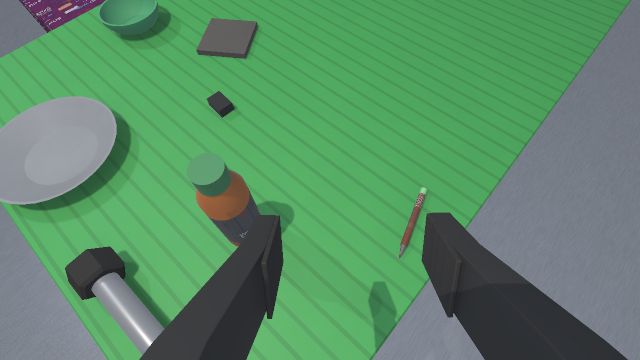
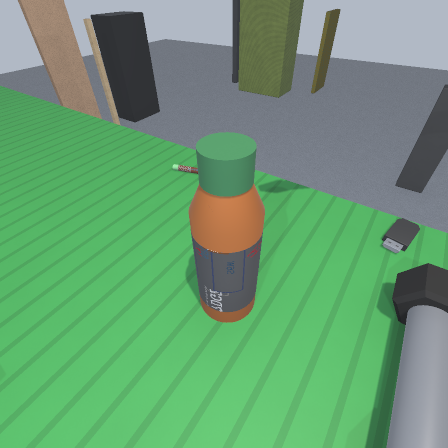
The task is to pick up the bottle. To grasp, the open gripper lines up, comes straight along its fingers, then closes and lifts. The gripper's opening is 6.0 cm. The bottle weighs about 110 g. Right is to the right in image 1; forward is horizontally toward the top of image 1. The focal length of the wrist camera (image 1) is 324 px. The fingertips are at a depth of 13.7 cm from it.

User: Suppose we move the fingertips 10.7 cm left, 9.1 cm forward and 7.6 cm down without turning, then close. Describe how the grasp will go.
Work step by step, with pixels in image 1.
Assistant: Open fingertips: (163, 158) and (240, 157)
Their height above the table: 12.2 cm
Way in: clear.
The fingers overlap it by 2.2 cm from their tips.
Width at the pads: 2.8 cm
Once gripped, the pads press on it head-on.
Weight: about 110 g
Center of mass: (231, 207)
The pads can hold that.
Answer: It's held firmly, and lifts cleanly.

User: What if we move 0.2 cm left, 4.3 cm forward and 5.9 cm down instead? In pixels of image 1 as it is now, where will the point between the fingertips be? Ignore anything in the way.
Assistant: (341, 203)

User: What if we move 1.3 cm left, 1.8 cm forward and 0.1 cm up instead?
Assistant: (320, 199)

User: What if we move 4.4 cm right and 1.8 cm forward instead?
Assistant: (448, 197)

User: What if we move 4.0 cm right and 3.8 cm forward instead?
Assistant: (431, 160)
